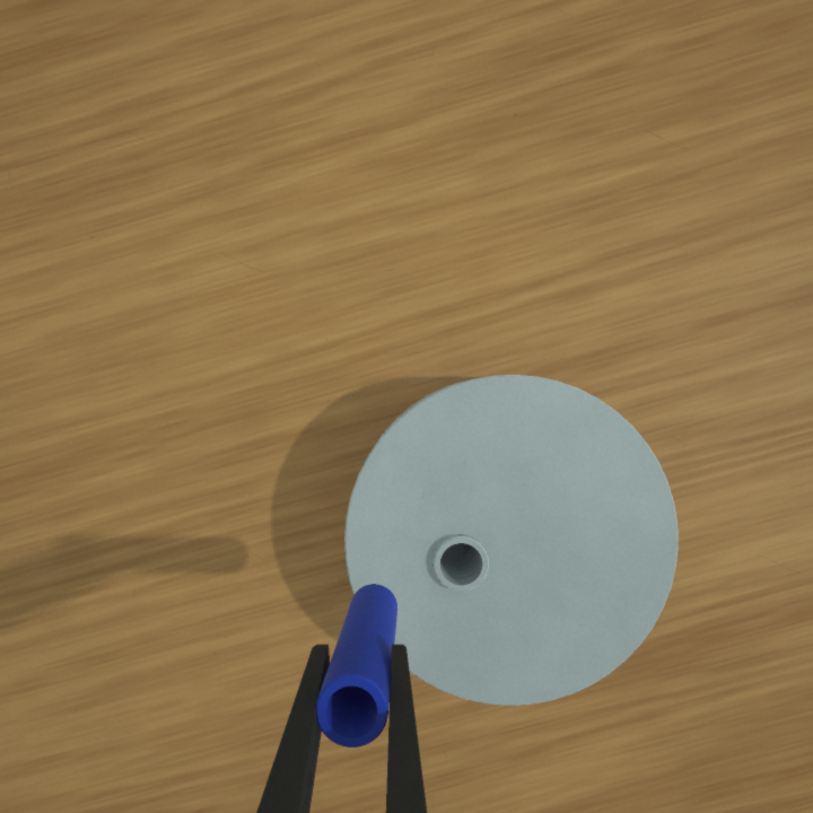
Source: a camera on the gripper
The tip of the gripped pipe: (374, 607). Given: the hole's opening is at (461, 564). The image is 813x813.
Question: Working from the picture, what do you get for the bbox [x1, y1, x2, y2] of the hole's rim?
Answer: [440, 543, 482, 585]
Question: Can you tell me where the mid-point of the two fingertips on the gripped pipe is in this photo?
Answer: (360, 656)
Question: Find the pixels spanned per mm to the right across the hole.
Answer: 3.4
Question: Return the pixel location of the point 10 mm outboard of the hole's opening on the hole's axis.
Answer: (464, 575)
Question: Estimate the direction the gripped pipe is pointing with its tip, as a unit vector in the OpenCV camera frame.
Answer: [0.02, 0.01, 1.00]
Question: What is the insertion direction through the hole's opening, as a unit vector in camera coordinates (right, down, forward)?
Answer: [0.01, -0.03, 1.00]
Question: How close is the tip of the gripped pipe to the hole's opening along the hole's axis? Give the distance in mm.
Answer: 20 mm
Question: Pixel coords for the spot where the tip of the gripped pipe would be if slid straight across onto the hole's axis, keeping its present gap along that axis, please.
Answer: (468, 588)
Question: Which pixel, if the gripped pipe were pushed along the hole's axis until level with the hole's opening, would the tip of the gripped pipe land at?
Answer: (378, 581)
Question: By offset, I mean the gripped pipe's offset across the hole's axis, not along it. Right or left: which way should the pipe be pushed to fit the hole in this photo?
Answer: It should be pushed to the right.
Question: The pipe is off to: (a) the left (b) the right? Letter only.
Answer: a
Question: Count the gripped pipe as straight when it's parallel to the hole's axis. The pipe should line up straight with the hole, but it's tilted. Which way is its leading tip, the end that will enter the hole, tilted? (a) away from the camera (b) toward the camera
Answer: a
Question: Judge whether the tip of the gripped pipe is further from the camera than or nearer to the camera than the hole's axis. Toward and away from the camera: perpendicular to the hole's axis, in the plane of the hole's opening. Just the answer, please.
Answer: further
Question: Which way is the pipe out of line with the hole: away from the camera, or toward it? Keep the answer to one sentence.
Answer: It is out of line away from the camera.
